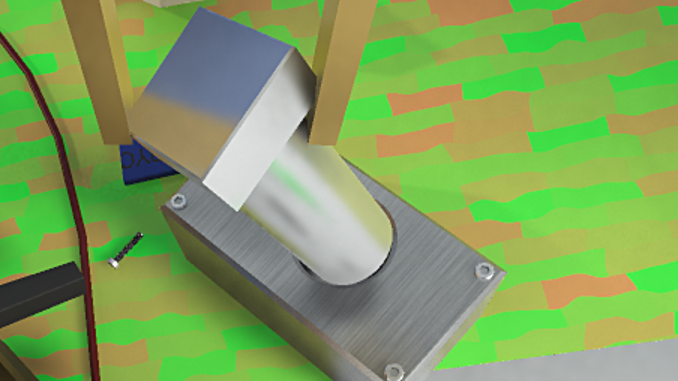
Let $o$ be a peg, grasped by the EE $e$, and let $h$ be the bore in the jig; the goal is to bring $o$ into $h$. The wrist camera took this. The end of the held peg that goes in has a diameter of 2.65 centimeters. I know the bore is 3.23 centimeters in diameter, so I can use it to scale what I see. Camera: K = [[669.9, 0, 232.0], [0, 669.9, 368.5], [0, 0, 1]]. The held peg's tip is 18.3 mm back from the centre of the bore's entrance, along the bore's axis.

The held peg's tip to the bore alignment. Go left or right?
Left
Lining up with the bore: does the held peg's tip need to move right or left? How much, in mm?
2.9 mm left
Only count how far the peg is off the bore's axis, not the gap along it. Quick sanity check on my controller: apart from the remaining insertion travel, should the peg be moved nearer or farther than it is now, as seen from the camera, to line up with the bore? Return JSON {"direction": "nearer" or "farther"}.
{"direction": "farther"}
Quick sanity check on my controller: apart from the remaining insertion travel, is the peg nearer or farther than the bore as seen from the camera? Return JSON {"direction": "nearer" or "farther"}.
{"direction": "nearer"}
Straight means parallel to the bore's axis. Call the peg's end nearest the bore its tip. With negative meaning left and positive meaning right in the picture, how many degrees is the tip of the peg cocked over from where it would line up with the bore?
23°
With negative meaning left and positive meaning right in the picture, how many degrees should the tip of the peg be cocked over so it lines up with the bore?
-23°
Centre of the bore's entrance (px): [342, 238]
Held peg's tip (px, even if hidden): [351, 245]
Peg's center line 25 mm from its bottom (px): [317, 209]
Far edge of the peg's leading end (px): [352, 211]
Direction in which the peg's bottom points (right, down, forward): [0.52, 0.24, 0.82]
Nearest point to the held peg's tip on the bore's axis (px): [343, 212]
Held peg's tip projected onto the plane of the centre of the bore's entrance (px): [350, 269]
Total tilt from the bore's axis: 23°
